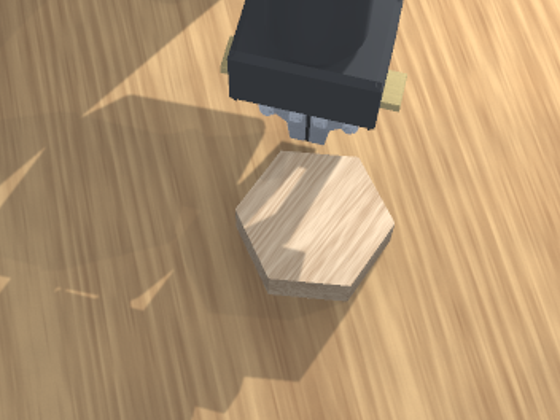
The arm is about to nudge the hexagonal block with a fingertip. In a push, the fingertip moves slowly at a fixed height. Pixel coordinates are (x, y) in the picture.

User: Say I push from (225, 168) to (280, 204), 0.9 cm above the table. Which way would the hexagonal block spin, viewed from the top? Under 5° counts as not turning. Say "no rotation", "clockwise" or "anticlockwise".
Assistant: no rotation
